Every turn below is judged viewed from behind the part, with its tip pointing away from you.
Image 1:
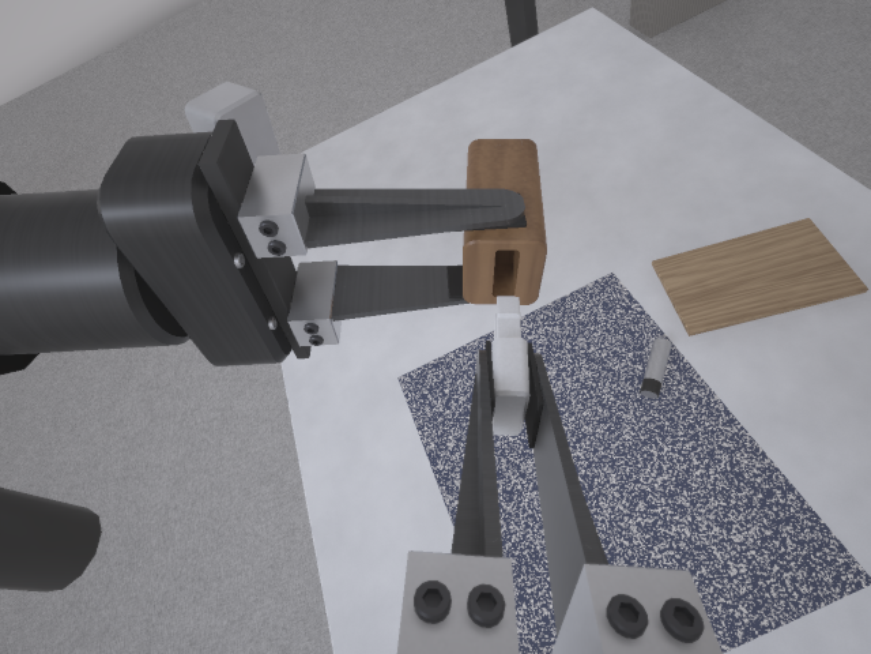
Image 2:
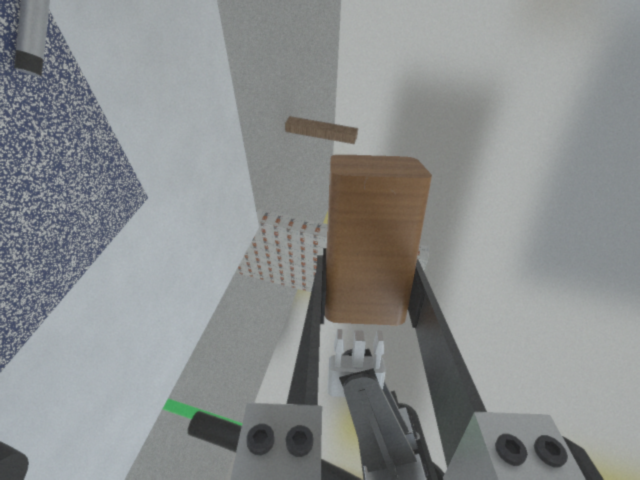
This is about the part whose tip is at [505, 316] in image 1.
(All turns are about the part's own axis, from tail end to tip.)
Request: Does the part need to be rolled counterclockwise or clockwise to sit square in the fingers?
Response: clockwise
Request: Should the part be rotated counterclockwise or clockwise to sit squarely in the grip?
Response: clockwise
